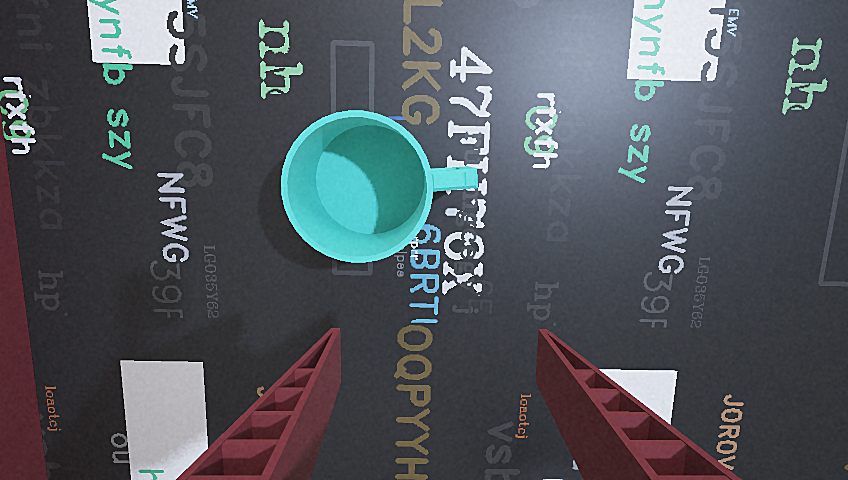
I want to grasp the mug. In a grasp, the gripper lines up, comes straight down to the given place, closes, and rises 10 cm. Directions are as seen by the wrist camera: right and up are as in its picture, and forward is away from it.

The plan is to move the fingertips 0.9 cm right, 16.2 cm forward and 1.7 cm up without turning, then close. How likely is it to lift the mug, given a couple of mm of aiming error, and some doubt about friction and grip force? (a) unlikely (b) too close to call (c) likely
a

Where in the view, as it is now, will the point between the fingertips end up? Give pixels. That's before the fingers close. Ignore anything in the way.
[445, 268]

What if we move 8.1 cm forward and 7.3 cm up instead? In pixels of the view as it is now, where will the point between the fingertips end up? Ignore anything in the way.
[433, 159]

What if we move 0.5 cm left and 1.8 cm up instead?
[422, 297]

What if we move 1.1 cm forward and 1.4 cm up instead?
[438, 303]

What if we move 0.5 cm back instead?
[438, 359]
